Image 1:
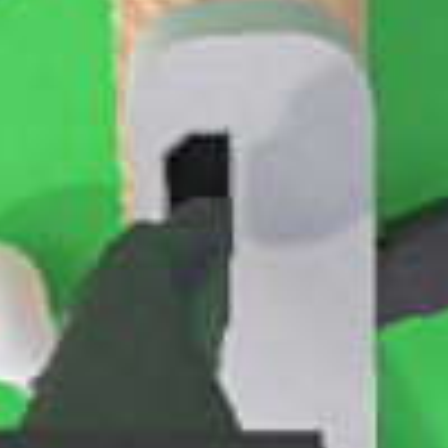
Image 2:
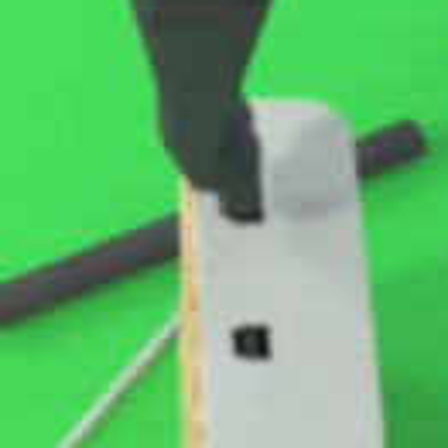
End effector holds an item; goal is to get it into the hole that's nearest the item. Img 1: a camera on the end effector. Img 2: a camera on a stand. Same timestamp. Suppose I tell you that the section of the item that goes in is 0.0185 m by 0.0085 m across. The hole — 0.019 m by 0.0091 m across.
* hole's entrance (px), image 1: [199, 196]
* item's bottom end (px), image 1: [201, 257]
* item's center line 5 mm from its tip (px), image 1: [189, 274]
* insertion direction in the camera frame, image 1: [0.00, -0.26, 0.97]
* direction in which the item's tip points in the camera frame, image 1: [0.37, -0.25, 0.90]
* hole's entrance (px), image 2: [241, 188]
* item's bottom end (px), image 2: [242, 179]
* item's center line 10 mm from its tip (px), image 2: [225, 153]
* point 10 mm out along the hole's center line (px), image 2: [242, 161]
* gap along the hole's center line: 9.8 mm
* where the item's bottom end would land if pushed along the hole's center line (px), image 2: [241, 204]
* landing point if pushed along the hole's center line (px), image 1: [198, 224]
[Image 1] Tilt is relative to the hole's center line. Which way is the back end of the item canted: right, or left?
It's canted left.
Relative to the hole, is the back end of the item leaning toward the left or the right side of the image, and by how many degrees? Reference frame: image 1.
Toward the left side, 22 degrees
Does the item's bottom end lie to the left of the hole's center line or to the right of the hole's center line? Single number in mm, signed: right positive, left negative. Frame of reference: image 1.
-0.5
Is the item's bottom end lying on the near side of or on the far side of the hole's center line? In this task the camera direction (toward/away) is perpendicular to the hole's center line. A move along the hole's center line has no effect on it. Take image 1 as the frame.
far side
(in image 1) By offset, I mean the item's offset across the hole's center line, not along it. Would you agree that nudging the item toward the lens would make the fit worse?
No
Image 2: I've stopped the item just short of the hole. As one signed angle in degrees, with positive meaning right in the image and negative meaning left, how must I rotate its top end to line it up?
22°
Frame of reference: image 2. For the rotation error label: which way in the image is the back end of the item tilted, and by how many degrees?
Left, 22°
